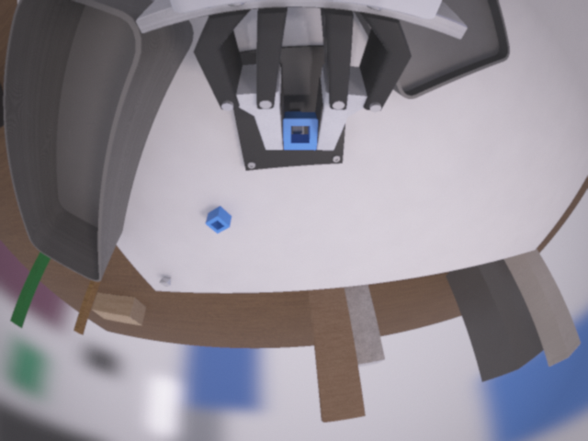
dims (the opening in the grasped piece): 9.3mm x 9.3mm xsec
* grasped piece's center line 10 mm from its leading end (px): (300, 132)
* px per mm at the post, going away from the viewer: 1.6
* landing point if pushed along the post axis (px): (299, 125)
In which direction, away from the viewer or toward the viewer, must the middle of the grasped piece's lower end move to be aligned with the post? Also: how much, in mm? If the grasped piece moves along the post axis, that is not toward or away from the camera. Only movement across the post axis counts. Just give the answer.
away, 2 mm
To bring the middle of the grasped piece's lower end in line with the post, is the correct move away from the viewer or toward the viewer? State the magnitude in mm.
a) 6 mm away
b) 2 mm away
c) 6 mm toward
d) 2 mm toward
b
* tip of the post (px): (297, 129)
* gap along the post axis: 1 mm
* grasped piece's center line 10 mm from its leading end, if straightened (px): (301, 133)
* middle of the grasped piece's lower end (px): (299, 126)
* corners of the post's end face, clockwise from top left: (292, 125), (302, 124), (302, 133), (292, 134)
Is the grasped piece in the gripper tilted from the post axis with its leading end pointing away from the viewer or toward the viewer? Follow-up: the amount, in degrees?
away, 5°
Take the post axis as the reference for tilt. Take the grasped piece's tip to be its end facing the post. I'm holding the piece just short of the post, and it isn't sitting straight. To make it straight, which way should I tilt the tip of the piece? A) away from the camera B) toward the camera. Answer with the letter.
B
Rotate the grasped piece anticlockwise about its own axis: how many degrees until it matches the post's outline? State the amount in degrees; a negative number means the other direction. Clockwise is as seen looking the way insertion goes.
3
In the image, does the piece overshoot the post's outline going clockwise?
Yes.
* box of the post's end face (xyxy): [292, 124, 302, 134]
